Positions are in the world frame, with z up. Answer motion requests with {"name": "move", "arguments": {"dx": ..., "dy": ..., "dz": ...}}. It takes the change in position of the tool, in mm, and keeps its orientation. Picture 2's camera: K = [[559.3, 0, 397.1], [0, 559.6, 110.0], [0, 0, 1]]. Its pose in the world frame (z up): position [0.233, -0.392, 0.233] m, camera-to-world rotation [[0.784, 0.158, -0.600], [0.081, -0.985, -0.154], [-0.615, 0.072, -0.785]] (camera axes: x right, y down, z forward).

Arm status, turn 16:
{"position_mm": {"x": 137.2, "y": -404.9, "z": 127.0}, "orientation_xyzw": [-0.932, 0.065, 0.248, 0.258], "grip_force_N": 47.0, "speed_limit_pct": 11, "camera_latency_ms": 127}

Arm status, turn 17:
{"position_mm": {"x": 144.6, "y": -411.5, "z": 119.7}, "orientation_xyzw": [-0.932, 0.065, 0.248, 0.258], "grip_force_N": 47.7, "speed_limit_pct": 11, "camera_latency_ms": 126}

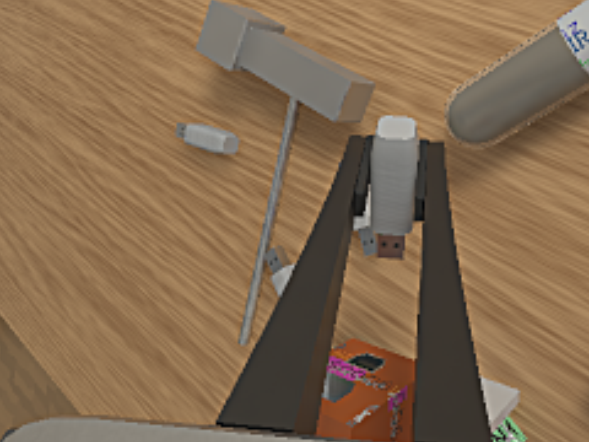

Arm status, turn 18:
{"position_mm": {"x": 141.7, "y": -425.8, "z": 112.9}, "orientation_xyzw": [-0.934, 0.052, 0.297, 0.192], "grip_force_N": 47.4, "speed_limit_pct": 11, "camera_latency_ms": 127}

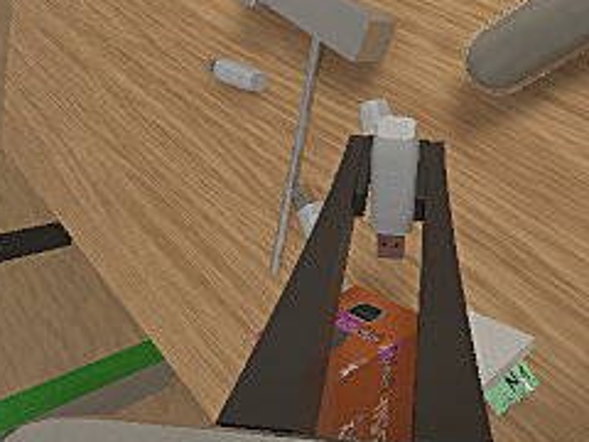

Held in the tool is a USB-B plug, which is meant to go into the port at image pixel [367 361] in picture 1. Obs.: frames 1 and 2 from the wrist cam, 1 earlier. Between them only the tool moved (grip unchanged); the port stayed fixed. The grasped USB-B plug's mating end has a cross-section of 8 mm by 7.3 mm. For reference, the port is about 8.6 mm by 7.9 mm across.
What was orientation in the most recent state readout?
[-0.934, 0.052, 0.297, 0.192]
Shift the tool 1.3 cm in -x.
{"name": "move", "arguments": {"dx": -13.0, "dy": 0.0, "dz": 0.0}}
